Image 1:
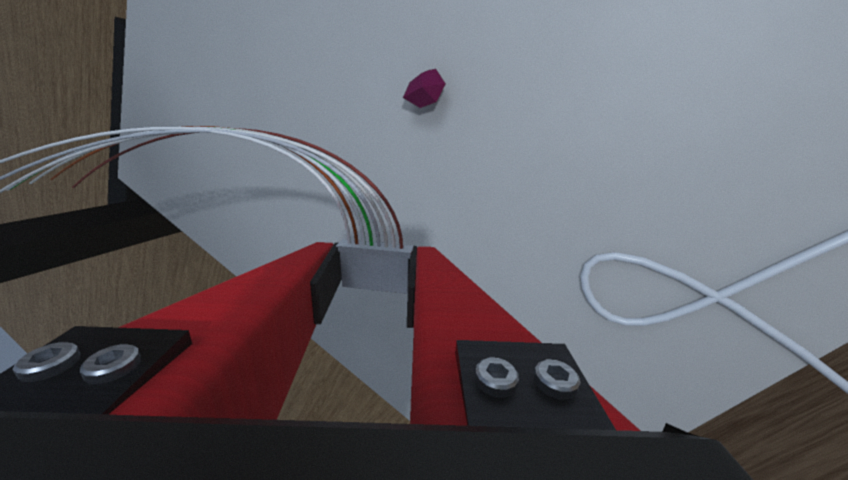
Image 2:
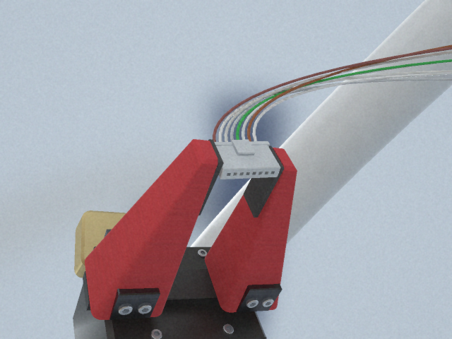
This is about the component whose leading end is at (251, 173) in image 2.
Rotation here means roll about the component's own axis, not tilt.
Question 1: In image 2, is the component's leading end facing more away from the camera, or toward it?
Toward

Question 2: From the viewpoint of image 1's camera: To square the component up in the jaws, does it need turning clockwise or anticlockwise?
Anticlockwise
